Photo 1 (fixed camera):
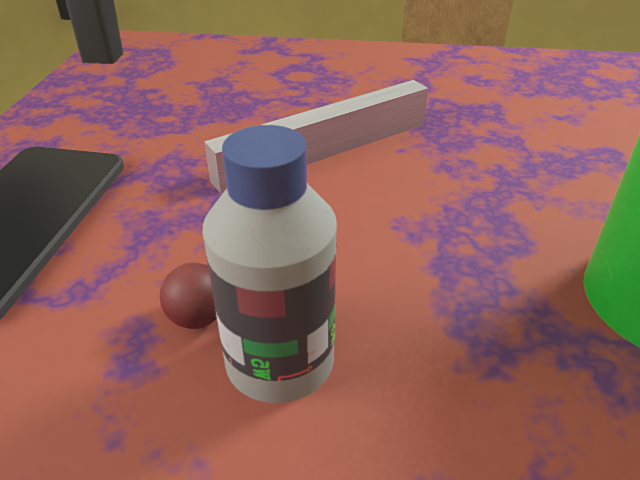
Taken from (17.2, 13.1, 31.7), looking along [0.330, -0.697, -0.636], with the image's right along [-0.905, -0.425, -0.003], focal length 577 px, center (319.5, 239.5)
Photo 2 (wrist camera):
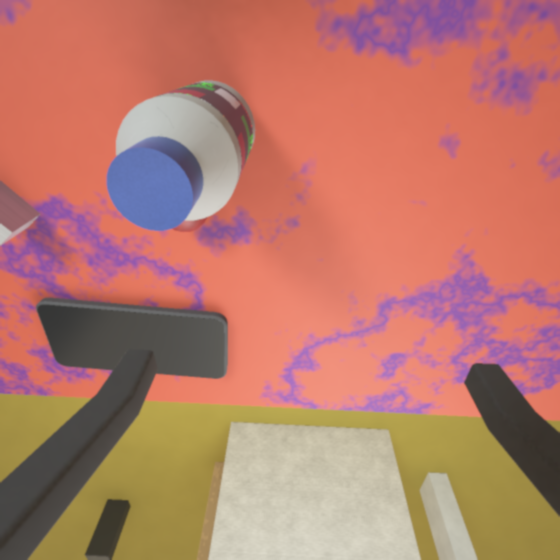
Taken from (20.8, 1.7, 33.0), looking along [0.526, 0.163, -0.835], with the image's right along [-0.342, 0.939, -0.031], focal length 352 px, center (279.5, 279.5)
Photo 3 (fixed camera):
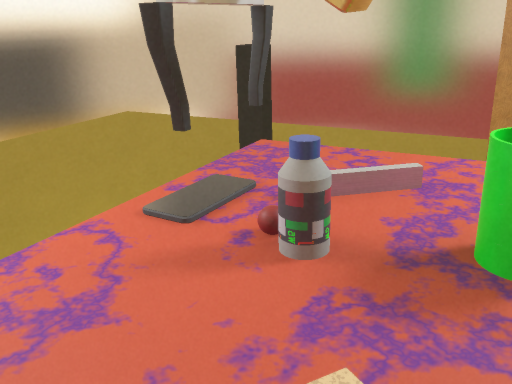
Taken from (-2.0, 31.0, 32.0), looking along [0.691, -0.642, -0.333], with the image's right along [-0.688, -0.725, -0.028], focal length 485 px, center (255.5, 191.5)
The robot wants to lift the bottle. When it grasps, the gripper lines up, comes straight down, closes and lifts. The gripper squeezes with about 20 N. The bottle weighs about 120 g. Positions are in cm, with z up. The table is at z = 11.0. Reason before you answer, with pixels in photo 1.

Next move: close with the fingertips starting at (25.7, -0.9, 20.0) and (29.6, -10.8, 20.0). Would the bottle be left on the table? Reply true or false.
Open fingertips: (271, 201) and (300, 74)
Their height above the table: 9.0 cm
Way in: a finger hits the bottle at (248, 166).
Answer: true
